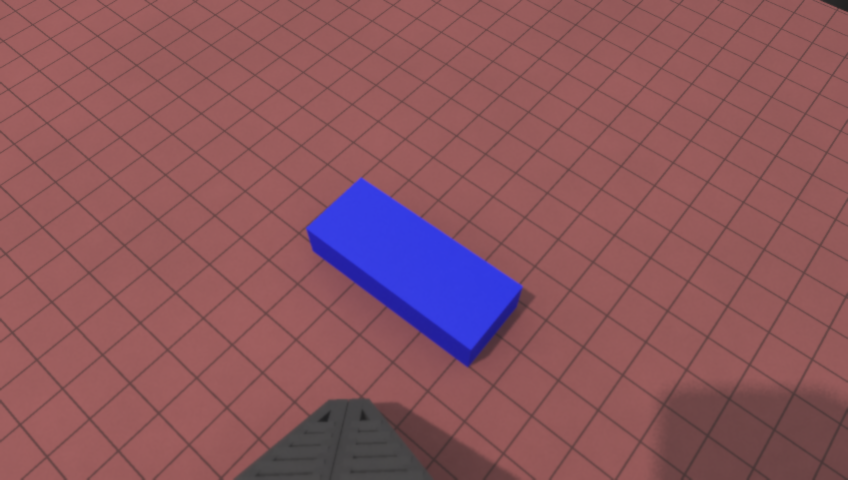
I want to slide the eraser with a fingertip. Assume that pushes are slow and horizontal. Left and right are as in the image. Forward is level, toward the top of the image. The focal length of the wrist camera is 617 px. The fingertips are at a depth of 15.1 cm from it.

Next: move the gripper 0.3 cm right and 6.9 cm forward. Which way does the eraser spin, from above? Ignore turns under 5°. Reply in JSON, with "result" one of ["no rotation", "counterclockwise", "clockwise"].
{"result": "clockwise"}

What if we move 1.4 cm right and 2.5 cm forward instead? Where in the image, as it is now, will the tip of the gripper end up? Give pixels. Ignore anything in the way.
(408, 330)

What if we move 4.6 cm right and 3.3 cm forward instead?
(526, 305)
